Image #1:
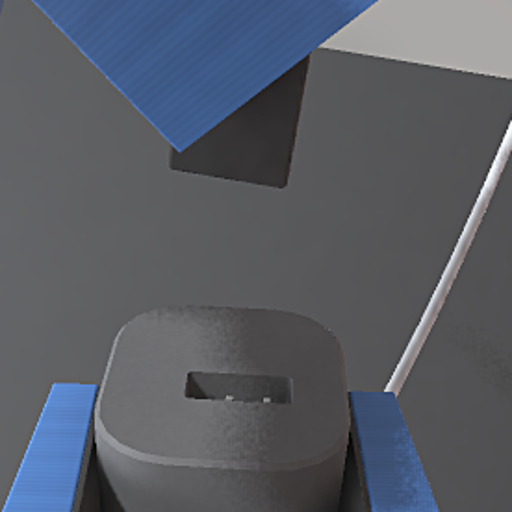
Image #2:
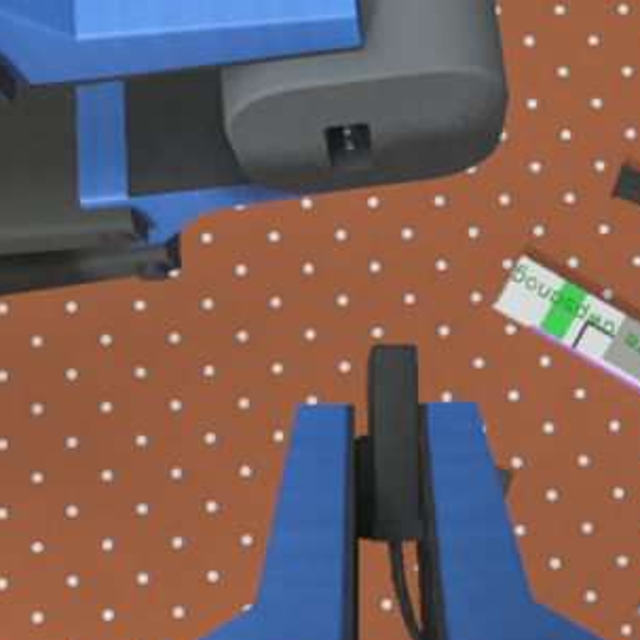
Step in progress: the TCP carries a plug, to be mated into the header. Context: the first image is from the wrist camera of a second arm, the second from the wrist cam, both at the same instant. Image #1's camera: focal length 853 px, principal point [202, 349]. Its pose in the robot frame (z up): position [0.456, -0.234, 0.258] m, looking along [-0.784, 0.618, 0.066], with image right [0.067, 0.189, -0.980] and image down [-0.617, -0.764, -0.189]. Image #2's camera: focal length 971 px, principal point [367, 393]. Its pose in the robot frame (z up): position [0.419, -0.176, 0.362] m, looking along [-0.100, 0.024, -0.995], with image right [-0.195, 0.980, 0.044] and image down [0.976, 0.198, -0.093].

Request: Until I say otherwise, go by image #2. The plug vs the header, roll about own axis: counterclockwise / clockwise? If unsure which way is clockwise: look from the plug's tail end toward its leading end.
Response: Clockwise
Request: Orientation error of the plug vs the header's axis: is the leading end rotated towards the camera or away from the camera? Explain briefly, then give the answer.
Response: Leading end at [390, 352]
10 mm back along its center line: [392, 449]
If it were straight, that would be at [401, 448]
The difference has a component of 1.2 px away from the camera
At about 1.32 px/mm, that's 1.2 / 1.32 = 0.9 mm
Its tail end leans asin(0.9 / 10) = 5° that way, so its leading end points towards the camera
Final answer: Towards
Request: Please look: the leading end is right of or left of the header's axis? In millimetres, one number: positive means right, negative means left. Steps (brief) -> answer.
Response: Leading end at [390, 352], header at [349, 148]
Gap along the axis ≈ 23.7 mm
Pushed straight in, it lands at [366, 139]
Its miss has a component of 17.8 px right
Scale that way ≈ 9.25 px/mm
Offset = 17.8 / 9.25 = 1.9 mm
Final answer: 1.9
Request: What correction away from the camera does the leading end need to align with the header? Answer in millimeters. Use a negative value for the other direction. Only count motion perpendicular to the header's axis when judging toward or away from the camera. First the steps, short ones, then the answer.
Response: Image #2: leading end at [390, 352], header at [349, 148]
Image #1: leading end at [229, 169], header at [239, 387]
Let g be the gap along the axis, d the offset away from image #2's camera, and s the offset to the right in image #2
s ≈ 1.9 mm
In image #2 it looks 20.6 mm out along the axis: 0.9 g + 0.43 d = 20.6
In image #1 it looks -1.8 mm across the axis (right is positive): 1.0 d + 0.02 s = -1.8
Solving: g = 23.8 mm, d = -1.8 mm
Final answer: 1.8
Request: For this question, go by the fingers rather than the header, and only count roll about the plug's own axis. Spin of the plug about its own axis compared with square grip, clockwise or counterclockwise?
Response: Clockwise
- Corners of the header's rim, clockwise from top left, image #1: [187, 371], [292, 377], [292, 404], [183, 398]
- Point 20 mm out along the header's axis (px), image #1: [247, 215]
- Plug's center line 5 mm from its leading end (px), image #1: [236, 119]
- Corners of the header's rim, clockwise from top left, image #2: [322, 127], [369, 122], [374, 167], [332, 172]
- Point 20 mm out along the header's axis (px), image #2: [368, 324]
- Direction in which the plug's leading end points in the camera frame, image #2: [-0.02, -0.99, 0.10]
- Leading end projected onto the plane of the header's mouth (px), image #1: [222, 375]
